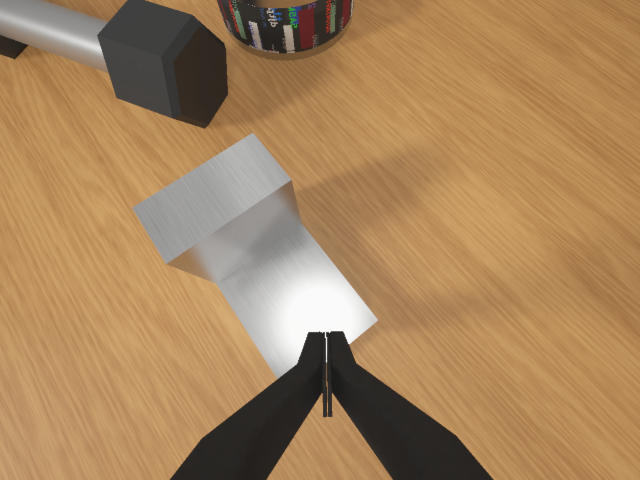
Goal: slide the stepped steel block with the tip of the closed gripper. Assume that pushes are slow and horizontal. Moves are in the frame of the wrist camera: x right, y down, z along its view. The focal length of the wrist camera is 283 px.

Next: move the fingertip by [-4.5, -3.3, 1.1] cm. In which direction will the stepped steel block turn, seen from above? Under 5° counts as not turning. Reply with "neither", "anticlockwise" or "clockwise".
clockwise

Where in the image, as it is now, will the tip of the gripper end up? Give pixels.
[221, 258]

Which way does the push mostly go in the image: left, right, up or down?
left

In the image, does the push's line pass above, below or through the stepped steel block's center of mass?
Below it

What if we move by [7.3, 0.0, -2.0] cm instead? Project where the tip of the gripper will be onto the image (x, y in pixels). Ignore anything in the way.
[554, 366]

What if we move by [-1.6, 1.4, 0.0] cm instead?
[285, 380]

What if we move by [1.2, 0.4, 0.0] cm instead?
[357, 354]

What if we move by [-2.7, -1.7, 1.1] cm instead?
[263, 295]
